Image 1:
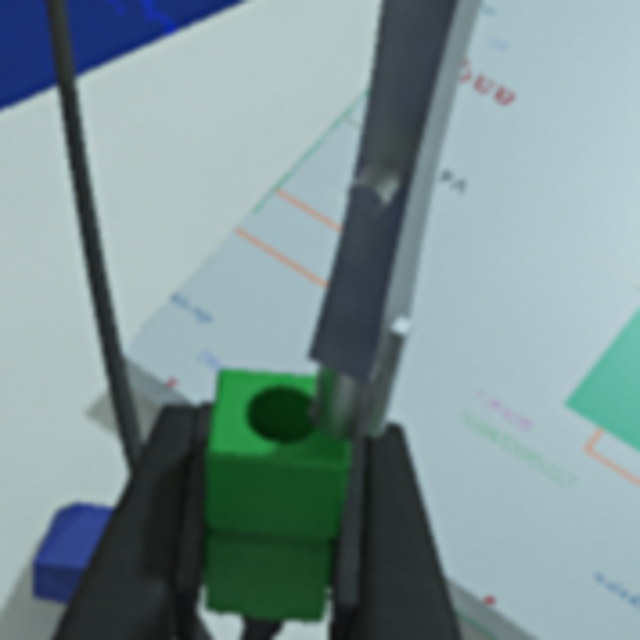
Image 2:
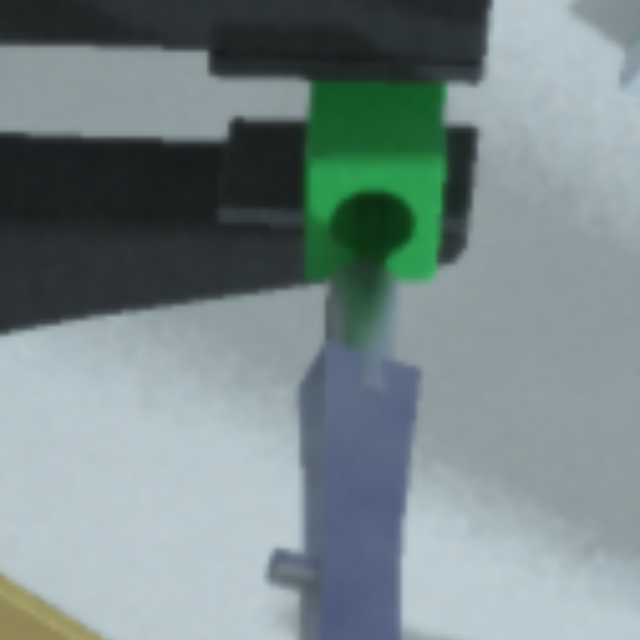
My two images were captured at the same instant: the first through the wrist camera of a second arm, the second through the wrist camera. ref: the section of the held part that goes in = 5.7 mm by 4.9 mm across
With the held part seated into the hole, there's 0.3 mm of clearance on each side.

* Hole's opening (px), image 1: (282,413)
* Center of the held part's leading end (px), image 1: (341,416)
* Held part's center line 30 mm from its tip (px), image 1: (414,88)
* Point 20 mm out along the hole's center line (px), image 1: (300,215)
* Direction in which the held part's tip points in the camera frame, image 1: [-0.01, 0.60, 0.80]
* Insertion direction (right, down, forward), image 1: [0.04, 0.61, 0.80]
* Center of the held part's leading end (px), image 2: (362,285)
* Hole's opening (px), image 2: (371,225)
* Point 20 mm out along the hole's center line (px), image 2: (362,448)
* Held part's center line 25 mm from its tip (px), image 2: (350,579)
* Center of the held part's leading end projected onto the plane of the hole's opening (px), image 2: (363,277)
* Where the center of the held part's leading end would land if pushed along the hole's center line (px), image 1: (340,423)
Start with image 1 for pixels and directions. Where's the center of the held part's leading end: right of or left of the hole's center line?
Right
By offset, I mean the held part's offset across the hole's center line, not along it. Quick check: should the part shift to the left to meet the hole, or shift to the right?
It should shift to the left.
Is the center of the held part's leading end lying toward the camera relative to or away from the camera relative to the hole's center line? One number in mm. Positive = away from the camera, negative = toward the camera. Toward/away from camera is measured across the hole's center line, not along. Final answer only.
-0.3
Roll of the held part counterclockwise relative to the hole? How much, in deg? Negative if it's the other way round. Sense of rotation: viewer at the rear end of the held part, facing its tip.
-22
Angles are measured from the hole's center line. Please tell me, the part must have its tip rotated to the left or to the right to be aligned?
To the right.
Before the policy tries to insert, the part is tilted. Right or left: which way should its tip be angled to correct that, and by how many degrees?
Right, 3 degrees
